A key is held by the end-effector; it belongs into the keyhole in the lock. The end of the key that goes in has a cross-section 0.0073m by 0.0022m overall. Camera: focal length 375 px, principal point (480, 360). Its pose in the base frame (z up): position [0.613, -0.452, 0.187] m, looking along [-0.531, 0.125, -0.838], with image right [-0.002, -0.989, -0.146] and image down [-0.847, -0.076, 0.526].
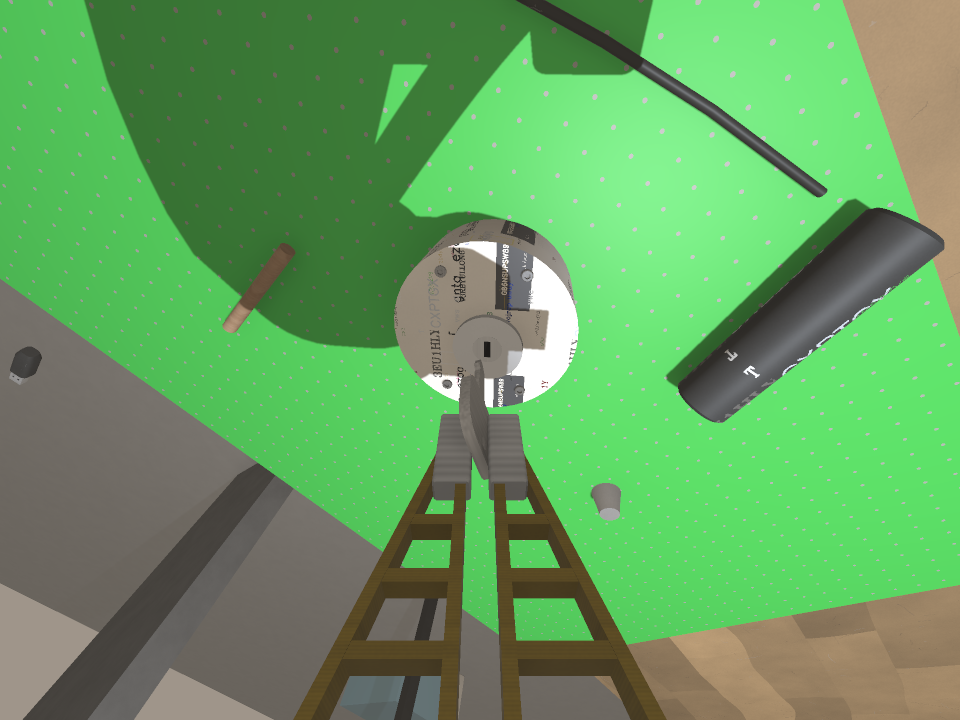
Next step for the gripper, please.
Swing the key's tail end 7.8 degrees left and 3.5 degrees to the far side, pivoting on its leading end. Roll it 16.9 degrees clockwise, as seen from its tail end. Shift the key 2.0 mm right and 3.2 mm to the far side. Then push it straight in.
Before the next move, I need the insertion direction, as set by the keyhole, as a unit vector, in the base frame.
[0.00, 0.00, -1.00]
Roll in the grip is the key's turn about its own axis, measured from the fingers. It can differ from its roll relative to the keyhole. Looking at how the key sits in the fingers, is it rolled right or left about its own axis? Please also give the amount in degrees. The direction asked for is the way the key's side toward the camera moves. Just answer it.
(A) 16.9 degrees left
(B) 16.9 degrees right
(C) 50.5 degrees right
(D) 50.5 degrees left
A
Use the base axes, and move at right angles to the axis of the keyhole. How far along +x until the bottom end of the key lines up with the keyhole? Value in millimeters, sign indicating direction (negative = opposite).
-3.5
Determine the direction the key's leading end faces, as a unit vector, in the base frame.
[-0.03, 0.15, -0.99]
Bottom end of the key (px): (478, 362)
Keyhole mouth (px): (487, 349)
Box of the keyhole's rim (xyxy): [483, 341, 490, 357]
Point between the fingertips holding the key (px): (479, 423)
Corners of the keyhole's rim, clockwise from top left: (483, 341), (490, 341), (490, 357), (483, 356)
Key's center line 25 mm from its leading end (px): (478, 398)
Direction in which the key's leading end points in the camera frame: [0.00, -0.51, 0.86]
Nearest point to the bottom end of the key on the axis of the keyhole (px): (481, 369)
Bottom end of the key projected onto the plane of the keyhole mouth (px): (484, 342)
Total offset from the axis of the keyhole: 3.7 mm
